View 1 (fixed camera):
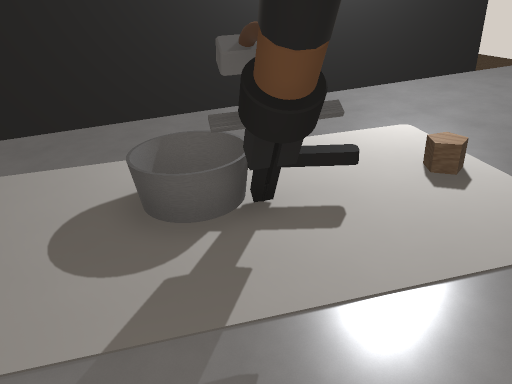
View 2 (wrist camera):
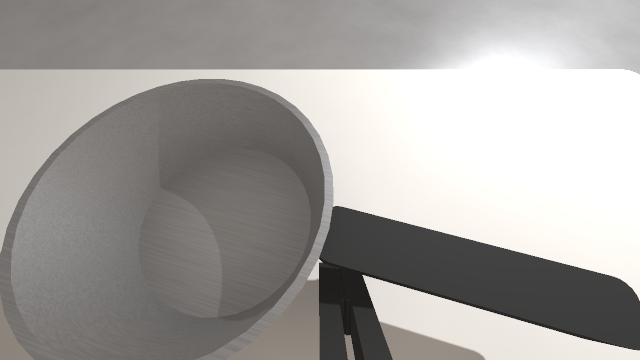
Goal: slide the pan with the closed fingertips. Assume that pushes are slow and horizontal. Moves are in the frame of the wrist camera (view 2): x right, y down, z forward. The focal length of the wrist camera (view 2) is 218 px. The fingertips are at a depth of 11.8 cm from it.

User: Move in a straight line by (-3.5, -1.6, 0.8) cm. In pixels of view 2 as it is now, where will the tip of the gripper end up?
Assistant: (276, 240)

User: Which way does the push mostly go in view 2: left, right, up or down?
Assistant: left

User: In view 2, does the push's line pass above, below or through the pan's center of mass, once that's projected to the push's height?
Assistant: Through it

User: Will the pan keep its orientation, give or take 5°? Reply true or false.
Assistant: true
